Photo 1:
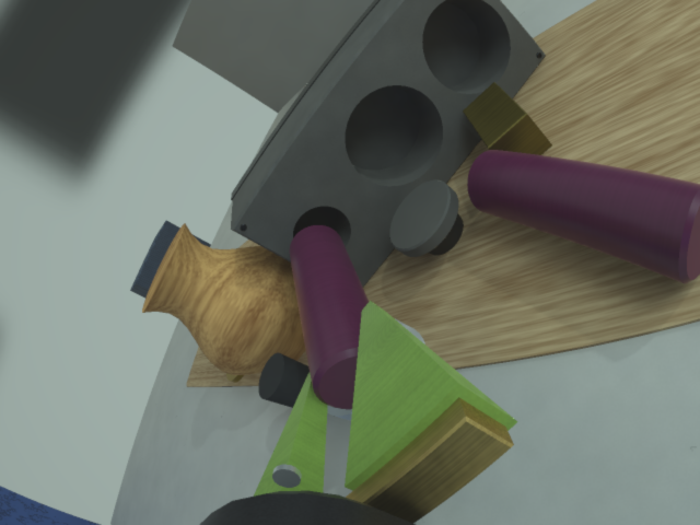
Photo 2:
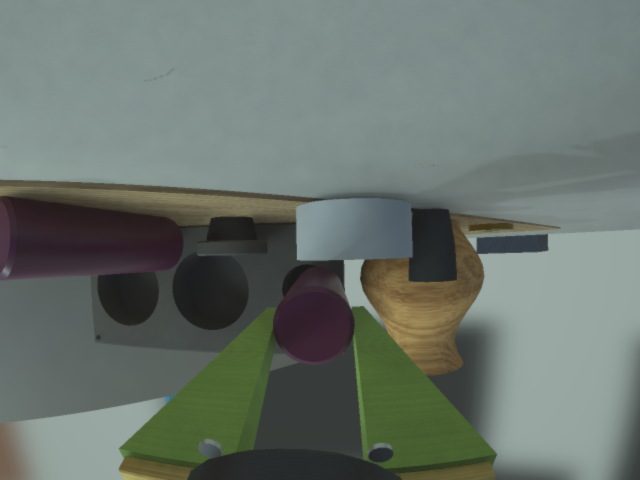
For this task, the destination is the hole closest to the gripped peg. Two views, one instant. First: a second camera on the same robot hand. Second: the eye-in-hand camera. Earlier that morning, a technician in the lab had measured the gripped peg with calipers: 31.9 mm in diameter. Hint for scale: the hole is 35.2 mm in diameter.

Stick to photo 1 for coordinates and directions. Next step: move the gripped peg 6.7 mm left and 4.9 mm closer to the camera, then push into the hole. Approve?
No. That move goes the wrong way. Move the gripped peg 6.7 mm right and 4.9 mm closer to the camera. Then push it straight in.
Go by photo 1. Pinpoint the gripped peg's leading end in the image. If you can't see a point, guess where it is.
(316,248)
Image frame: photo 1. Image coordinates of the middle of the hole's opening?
(322,233)
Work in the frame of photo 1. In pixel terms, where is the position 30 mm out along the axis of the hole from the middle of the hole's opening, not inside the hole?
(332,256)
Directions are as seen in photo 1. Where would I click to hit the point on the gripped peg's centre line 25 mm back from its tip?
(322,269)
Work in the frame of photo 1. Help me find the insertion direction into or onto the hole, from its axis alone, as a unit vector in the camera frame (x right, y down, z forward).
[-0.24, -0.47, 0.85]
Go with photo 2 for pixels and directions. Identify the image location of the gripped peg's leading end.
(318,289)
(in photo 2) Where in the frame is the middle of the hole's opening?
(307,289)
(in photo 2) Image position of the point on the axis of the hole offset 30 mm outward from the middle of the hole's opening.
(303,294)
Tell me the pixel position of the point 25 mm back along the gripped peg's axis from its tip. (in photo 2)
(318,294)
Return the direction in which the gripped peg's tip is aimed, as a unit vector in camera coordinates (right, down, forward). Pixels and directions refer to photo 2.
[0.01, 0.00, 1.00]
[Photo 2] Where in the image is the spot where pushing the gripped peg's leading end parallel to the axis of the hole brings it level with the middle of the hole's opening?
(319,288)
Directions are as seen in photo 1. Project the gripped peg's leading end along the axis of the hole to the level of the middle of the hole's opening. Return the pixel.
(314,244)
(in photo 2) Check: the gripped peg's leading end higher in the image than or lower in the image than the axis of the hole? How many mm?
0.5 mm higher
